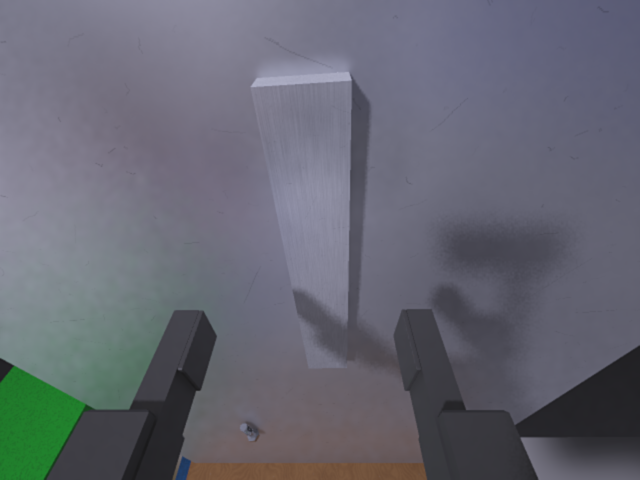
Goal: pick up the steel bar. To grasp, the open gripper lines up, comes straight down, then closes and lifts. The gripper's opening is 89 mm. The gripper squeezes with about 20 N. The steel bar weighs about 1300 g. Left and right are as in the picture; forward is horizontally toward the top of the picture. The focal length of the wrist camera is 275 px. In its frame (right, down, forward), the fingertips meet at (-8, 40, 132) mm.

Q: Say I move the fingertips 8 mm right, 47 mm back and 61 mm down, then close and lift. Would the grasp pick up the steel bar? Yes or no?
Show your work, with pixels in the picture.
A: Open fingertips: (261, 283) and (379, 283)
Their height above the table: 8 mm
Way in: clear.
The fingers overlap it by 7 mm from their tips.
Width at the pads: 41 mm
Once gripped, the pads press on it head-on.
Weight: about 1300 g
Center of mass: (320, 282), 1 mm horizontally from the middle of where it's gripped
The pads can hold that.
Answer: Yes
